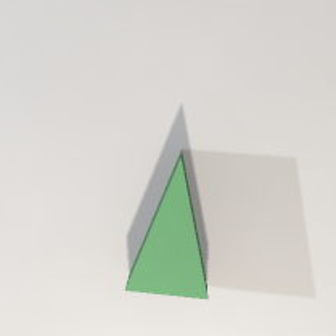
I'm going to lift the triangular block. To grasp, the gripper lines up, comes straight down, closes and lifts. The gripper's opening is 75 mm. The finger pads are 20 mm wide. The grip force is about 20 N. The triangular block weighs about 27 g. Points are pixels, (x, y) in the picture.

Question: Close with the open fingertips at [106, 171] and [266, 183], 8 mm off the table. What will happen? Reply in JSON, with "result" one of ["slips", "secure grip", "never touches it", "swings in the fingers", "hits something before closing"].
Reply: {"result": "secure grip"}
